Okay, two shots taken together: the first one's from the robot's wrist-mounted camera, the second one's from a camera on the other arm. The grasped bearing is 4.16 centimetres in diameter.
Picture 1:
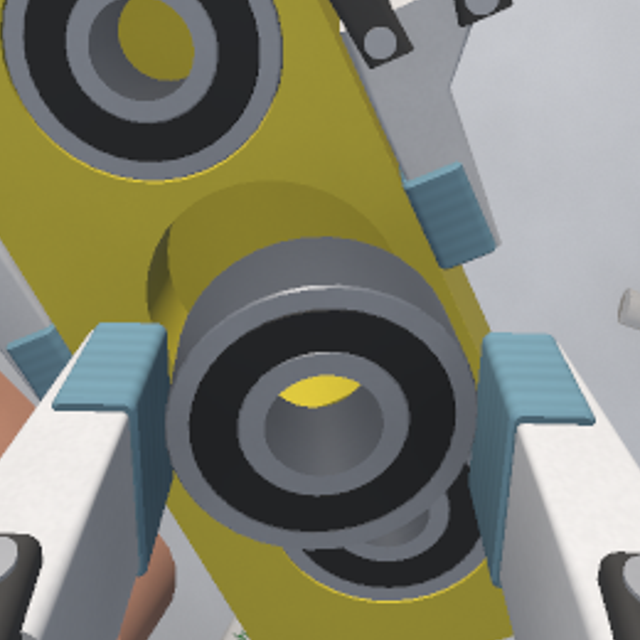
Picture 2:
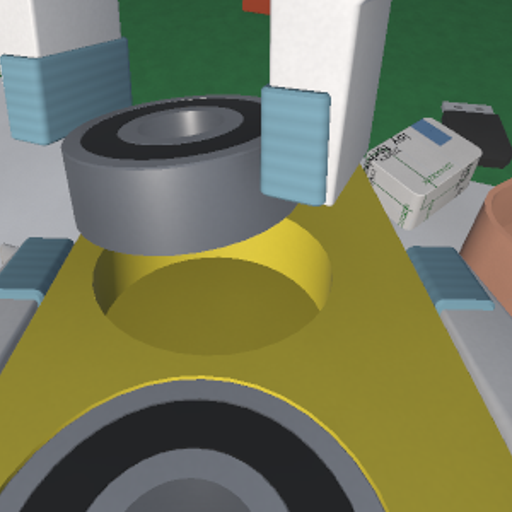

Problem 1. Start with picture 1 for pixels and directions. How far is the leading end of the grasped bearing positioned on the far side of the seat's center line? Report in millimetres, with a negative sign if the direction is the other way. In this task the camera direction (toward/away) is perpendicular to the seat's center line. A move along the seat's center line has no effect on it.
3.2

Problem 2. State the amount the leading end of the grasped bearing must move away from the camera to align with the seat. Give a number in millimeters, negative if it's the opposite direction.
-3.2

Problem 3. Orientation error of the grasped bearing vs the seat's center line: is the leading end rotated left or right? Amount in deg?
Left, 7.0°

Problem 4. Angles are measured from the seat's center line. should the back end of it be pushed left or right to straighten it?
left
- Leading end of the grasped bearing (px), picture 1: (316, 362)
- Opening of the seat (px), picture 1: (274, 302)
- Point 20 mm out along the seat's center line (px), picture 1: (258, 379)
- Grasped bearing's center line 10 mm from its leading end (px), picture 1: (321, 407)
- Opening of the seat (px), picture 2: (214, 262)
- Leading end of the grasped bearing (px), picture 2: (190, 194)
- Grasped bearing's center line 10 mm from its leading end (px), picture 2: (183, 143)
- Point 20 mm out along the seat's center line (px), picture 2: (214, 160)
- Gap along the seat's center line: 9.9 mm
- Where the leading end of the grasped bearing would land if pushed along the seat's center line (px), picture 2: (190, 239)
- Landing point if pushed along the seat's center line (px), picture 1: (319, 326)

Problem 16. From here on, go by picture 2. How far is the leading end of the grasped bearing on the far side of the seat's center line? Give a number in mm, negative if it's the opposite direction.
7.4

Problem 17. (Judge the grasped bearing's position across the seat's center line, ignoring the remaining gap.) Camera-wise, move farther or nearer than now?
Nearer
